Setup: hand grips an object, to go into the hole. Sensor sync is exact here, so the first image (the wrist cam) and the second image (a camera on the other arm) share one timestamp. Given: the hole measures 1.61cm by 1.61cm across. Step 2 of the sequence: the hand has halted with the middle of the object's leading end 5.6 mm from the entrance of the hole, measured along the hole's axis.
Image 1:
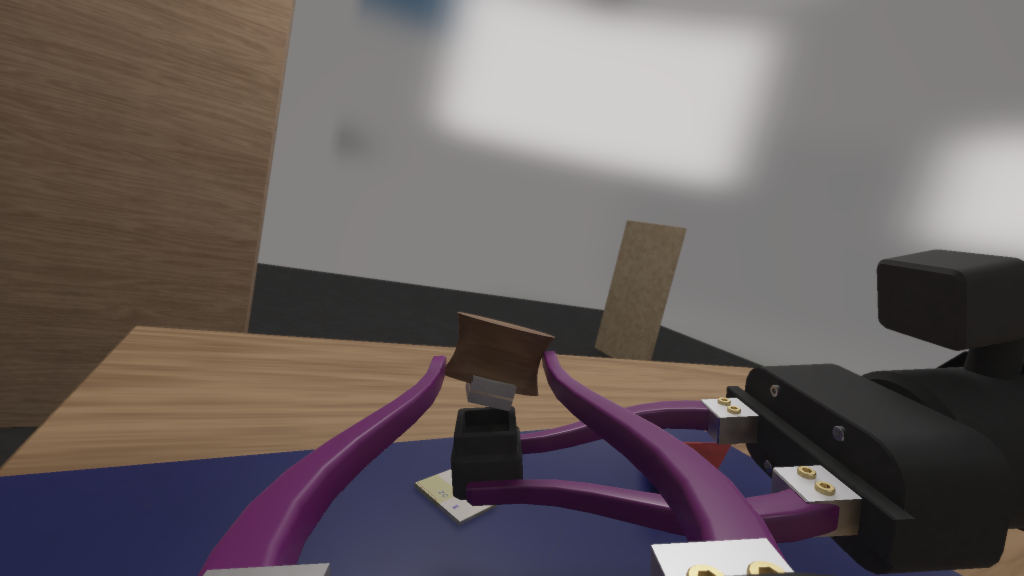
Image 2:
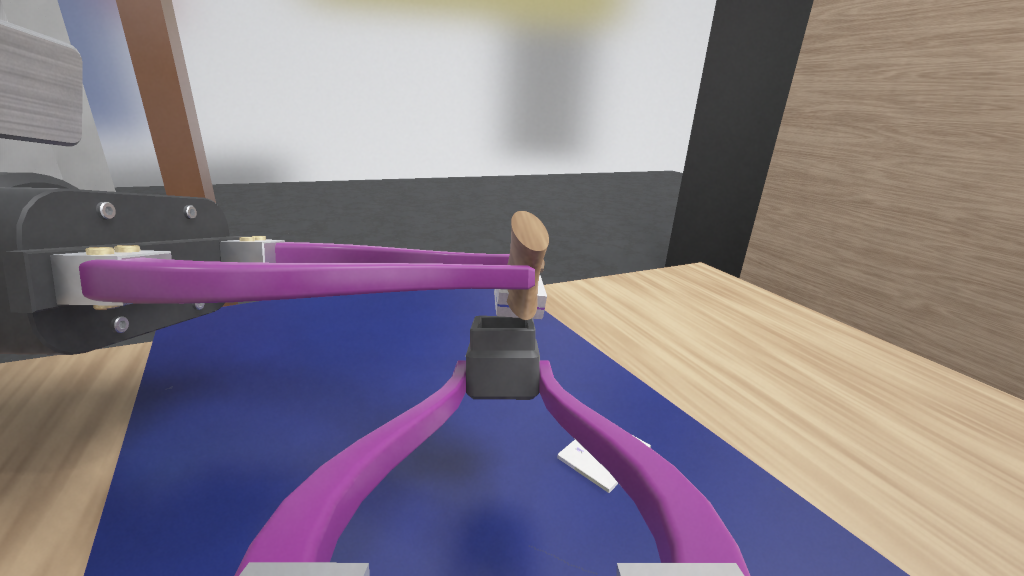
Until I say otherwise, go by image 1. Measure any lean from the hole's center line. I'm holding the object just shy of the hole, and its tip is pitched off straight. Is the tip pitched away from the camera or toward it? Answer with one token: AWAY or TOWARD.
TOWARD
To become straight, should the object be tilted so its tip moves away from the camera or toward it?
It should be tilted so its tip moves away from the camera.
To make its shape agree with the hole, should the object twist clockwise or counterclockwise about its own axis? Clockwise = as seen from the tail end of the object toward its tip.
Clockwise
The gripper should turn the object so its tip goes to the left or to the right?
So the tip goes to the right.
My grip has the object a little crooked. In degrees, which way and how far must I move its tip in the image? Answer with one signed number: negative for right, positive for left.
-18°
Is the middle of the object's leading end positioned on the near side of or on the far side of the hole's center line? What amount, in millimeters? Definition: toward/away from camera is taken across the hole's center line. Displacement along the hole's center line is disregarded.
4.8 mm to the far side
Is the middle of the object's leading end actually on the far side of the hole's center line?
Yes
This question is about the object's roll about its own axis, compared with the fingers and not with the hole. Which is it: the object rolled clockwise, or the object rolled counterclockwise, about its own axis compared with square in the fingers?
Counterclockwise
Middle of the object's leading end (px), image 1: [486, 399]
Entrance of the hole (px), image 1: [486, 420]
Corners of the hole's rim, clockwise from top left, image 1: [464, 410], [507, 408], [509, 430], [461, 432]
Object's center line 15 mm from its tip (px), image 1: [497, 360]
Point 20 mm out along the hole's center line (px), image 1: [483, 366]
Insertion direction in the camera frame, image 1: [0.03, 0.98, 0.19]
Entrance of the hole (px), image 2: [503, 322]
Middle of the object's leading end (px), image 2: [517, 306]
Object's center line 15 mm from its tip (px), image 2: [523, 267]
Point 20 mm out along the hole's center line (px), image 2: [503, 264]
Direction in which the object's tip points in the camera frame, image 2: [-0.13, 0.89, 0.44]
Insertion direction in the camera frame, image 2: [0.00, 0.99, 0.15]
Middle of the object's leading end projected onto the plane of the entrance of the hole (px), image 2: [517, 322]
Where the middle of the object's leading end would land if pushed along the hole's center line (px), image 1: [487, 413]
